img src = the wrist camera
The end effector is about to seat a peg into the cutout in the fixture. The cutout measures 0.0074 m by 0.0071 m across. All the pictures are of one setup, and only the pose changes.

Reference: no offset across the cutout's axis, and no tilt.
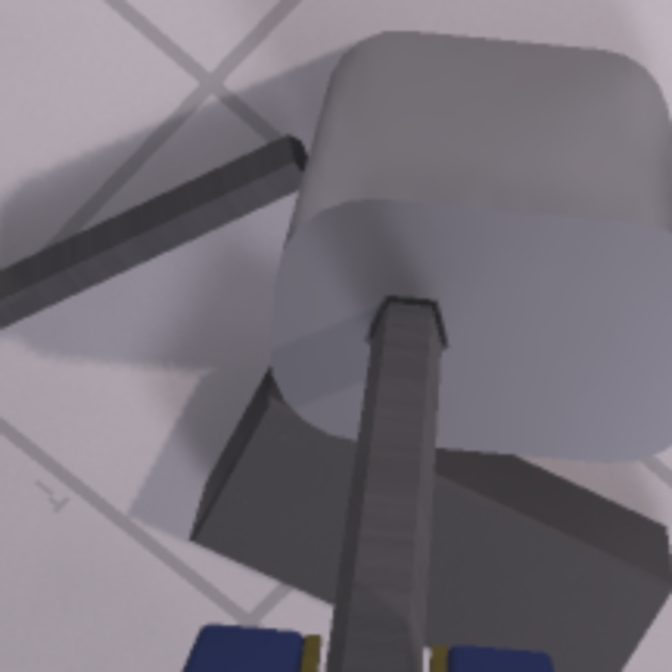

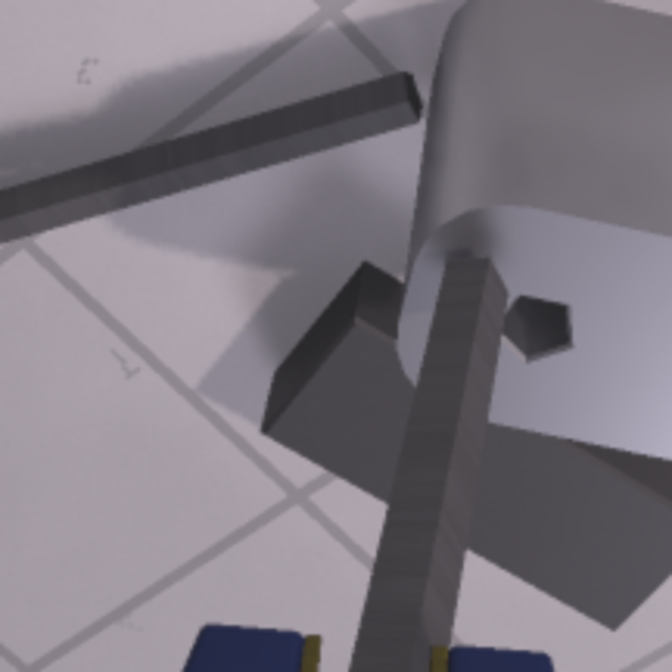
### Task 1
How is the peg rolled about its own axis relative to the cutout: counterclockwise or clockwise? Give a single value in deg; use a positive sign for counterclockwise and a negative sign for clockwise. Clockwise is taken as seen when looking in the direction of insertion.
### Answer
21
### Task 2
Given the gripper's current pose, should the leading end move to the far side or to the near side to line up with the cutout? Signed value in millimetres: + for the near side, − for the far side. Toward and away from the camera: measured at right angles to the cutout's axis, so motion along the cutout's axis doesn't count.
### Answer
-6.4
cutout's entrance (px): (535, 328)
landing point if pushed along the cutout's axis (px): (473, 270)
